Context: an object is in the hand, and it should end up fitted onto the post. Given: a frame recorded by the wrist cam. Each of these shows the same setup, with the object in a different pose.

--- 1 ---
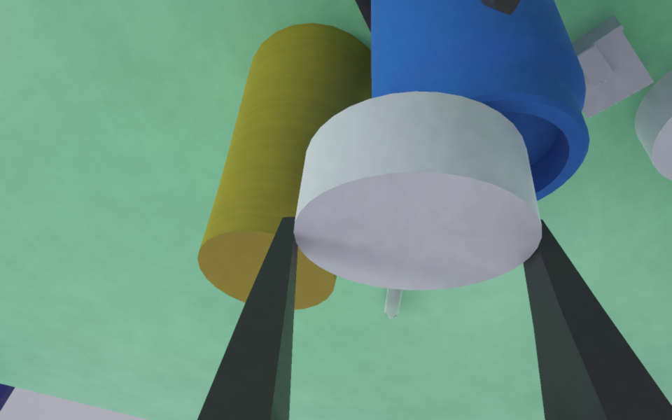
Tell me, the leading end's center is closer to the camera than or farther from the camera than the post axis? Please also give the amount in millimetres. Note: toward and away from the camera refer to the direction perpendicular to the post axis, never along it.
Closer, 5.6 mm
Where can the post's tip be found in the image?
(481, 169)

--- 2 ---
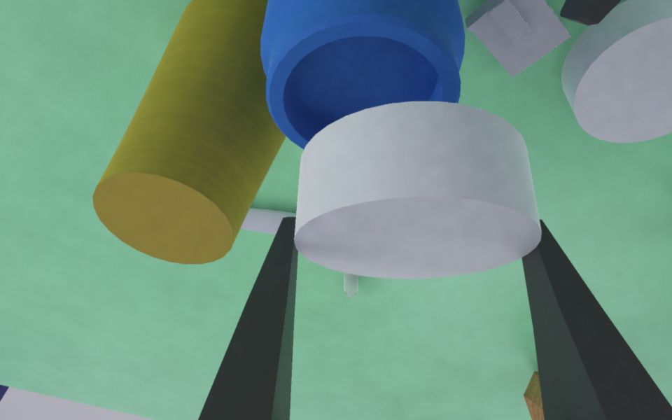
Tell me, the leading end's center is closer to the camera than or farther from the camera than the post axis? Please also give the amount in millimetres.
Farther, 7.5 mm
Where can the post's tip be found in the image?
(361, 105)

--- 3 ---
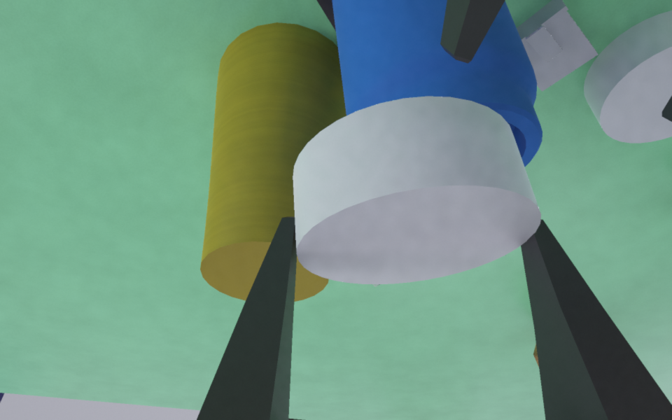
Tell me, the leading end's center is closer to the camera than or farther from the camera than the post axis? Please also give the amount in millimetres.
Closer, 15.3 mm
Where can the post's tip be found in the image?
(451, 164)

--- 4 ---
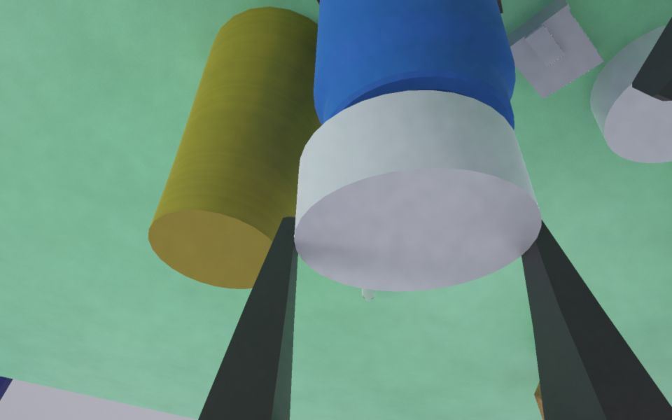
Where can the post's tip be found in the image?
(415, 146)

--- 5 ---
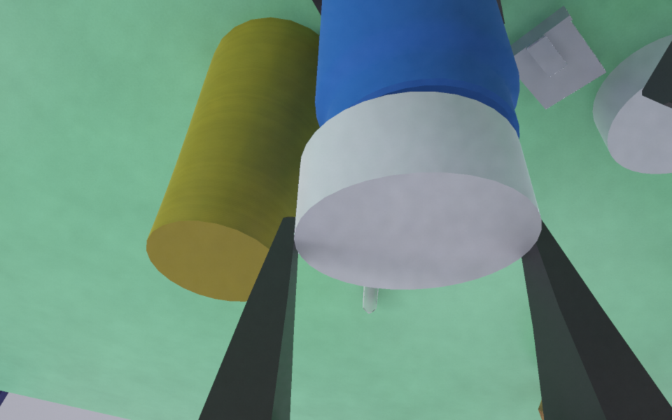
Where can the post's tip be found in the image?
(418, 156)

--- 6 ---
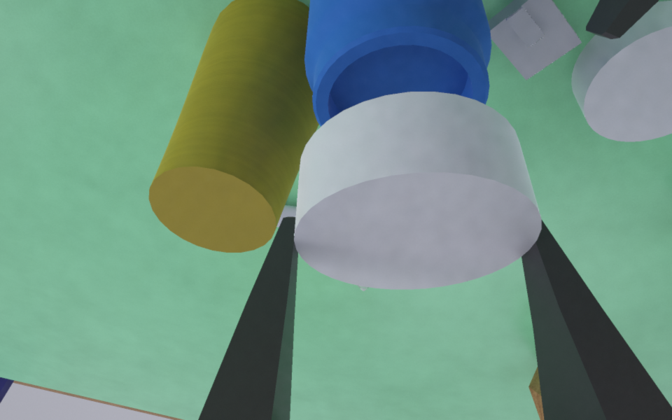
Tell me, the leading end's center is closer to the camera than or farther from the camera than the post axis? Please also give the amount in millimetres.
0.0 mm
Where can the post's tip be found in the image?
(398, 106)

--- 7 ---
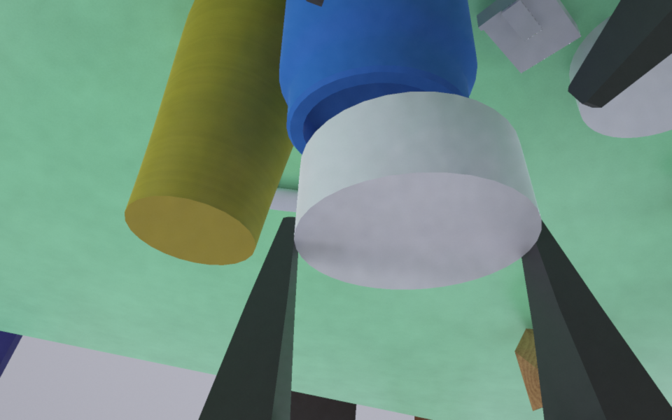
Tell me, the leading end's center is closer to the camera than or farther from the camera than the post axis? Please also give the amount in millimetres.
Closer, 1.0 mm
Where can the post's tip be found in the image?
(377, 134)

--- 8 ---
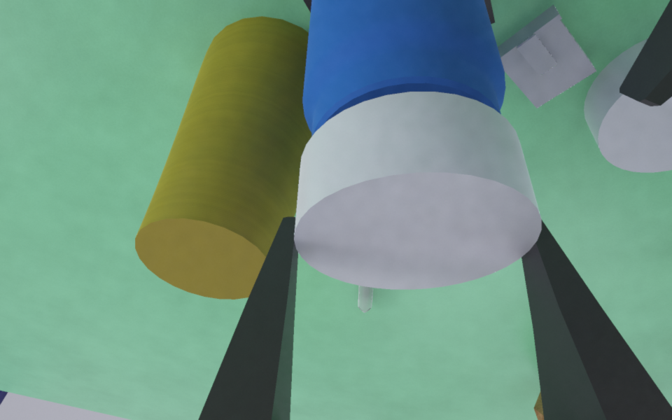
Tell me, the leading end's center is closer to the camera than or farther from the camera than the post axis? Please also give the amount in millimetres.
0.0 mm
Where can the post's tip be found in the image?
(405, 154)
